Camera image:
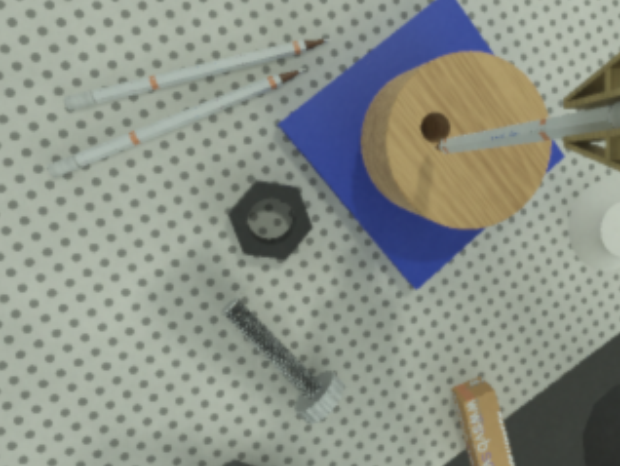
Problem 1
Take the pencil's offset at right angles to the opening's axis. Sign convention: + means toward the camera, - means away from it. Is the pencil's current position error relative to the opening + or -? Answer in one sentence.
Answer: The error is +.
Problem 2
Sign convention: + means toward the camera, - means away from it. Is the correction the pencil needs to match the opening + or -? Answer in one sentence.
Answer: The correction is -.
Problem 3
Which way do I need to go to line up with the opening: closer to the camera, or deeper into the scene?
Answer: Deeper into the scene.
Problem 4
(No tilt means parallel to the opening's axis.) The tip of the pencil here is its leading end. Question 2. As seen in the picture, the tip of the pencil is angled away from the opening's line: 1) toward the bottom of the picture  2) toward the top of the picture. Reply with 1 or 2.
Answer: 1
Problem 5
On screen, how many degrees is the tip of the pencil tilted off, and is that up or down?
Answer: 4°, down
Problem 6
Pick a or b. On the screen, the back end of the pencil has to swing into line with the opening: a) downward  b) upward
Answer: a
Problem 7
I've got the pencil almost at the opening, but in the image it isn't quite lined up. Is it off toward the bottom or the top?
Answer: bottom
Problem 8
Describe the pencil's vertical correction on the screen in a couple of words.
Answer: Move it up
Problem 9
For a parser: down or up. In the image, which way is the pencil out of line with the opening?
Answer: down
